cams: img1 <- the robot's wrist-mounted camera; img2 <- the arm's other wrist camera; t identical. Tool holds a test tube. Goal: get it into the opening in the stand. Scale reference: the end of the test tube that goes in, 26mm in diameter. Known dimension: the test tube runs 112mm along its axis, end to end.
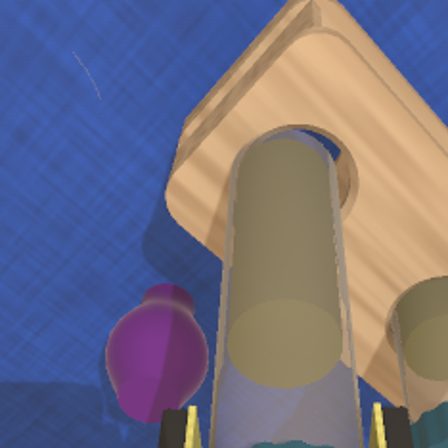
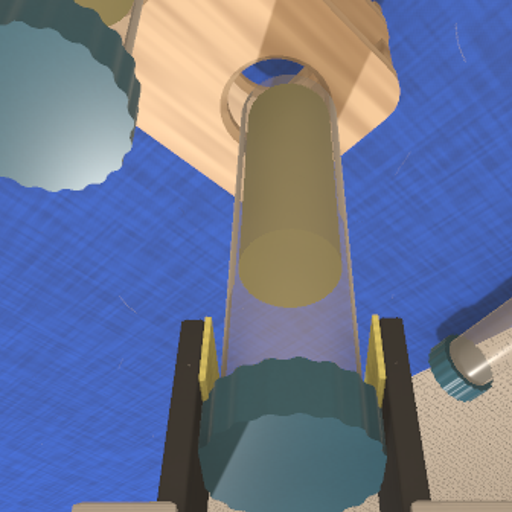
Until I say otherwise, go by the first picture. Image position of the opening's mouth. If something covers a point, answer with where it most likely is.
(296, 186)

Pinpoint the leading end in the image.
(283, 179)

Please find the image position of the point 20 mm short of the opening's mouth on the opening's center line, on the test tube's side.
(297, 226)

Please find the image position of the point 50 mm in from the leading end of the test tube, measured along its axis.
(284, 307)

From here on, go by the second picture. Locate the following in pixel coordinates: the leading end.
(288, 119)

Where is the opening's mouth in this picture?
(276, 109)

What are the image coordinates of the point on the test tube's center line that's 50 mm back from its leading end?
(289, 235)

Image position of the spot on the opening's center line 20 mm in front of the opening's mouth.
(277, 155)

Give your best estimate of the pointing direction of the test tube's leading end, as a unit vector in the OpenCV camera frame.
[0.01, -0.76, 0.66]

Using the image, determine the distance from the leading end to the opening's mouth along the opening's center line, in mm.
1 mm

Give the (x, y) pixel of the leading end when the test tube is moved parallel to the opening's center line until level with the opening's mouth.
(288, 116)

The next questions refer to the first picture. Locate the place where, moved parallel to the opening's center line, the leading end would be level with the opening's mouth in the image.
(283, 177)

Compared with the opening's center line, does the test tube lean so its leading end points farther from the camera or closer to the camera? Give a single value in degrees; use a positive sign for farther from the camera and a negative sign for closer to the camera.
-4

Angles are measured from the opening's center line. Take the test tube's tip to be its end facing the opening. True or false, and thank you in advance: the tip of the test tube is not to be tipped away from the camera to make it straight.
False

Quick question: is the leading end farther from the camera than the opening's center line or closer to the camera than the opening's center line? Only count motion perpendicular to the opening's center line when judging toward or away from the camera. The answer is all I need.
Closer

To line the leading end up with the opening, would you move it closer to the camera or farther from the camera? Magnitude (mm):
Farther, 2 mm

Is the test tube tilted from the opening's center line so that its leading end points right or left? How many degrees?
Left, 1°

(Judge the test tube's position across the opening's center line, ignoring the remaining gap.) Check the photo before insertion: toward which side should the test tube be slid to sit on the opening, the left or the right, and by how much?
The right, 3 mm

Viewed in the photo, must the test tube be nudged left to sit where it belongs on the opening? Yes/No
No
